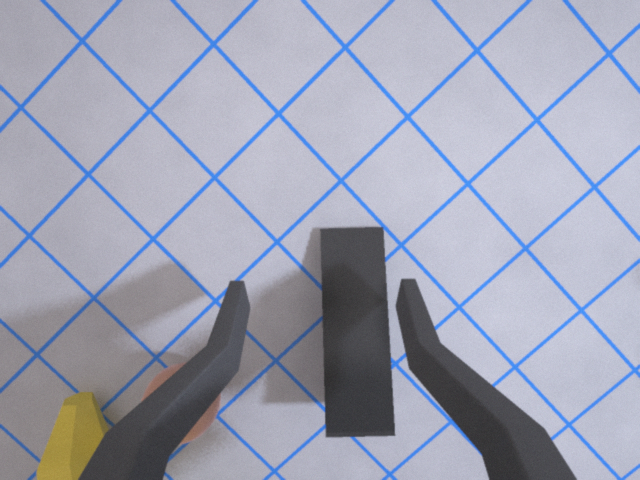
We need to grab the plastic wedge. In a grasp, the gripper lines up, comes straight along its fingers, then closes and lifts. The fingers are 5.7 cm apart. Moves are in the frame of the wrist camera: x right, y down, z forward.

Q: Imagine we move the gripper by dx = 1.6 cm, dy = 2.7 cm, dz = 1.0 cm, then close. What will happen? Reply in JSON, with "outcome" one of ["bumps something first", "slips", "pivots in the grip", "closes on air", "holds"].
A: {"outcome": "holds"}
